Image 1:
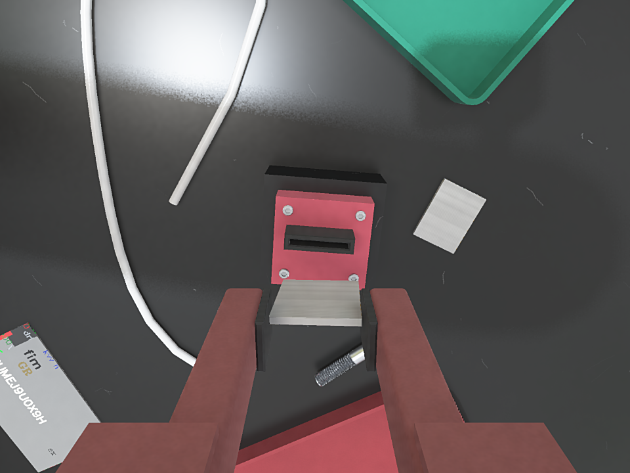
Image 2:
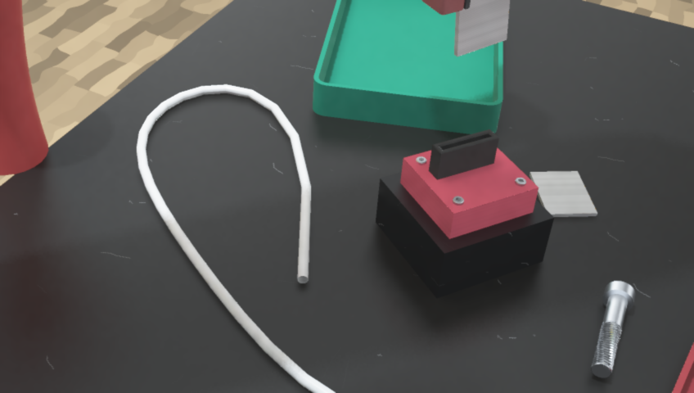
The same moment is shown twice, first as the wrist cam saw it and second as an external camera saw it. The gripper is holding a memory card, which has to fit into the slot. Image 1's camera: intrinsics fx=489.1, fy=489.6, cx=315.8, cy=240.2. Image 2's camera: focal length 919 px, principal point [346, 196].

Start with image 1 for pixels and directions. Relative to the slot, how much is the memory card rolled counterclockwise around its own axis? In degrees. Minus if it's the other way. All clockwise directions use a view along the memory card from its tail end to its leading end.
4.5
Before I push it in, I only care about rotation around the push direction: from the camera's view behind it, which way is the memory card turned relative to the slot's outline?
Counterclockwise
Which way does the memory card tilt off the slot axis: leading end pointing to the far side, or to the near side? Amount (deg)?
far side, 4.7 degrees
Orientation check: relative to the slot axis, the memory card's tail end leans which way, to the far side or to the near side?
near side
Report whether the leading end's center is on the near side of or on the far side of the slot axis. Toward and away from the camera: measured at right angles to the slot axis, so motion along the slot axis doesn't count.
near side
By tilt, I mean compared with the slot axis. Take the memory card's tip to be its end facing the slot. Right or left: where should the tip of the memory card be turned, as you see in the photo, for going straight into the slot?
left
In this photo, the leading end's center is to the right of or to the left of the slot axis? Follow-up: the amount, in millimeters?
right, 0.2 mm
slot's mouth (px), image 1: [319, 244]
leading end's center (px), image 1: [320, 283]
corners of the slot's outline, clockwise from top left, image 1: [289, 239], [349, 243], [348, 249], [289, 245]
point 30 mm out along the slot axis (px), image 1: [319, 271]
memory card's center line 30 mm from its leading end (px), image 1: [315, 318]
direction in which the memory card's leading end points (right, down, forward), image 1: [0.05, -0.23, 0.97]
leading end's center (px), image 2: [480, 47]
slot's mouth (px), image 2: [466, 140]
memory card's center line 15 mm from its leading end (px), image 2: [482, 11]
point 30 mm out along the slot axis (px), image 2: [476, 78]
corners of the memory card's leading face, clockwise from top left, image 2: [453, 55], [503, 38], [506, 40], [457, 57]
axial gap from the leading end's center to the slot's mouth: 43.3 mm
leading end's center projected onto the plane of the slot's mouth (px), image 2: [464, 139]
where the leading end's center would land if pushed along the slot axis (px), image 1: [319, 241]
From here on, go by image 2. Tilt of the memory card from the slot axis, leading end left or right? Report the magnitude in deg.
right, 5.4 degrees
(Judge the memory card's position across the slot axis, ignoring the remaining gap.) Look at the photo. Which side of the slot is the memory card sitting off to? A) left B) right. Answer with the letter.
A
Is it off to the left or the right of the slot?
left
